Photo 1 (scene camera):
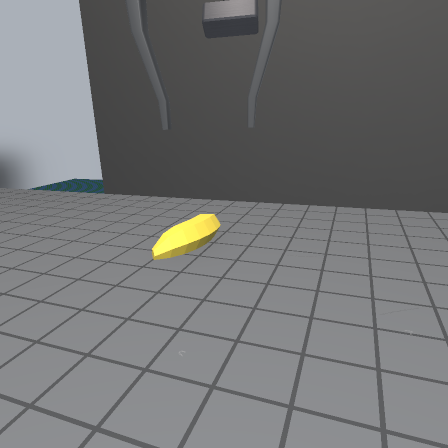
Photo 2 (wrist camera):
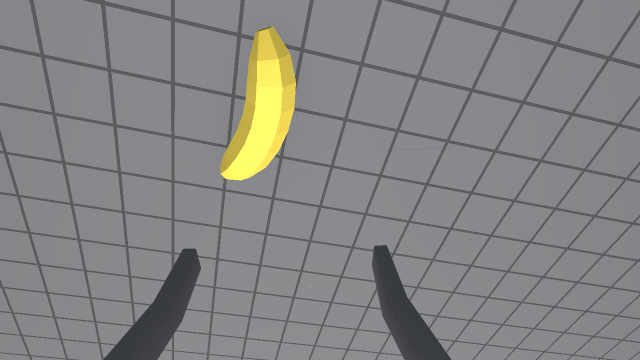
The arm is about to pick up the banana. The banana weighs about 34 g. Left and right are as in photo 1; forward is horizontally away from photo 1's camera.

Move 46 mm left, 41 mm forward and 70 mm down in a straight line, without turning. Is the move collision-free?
Yes.
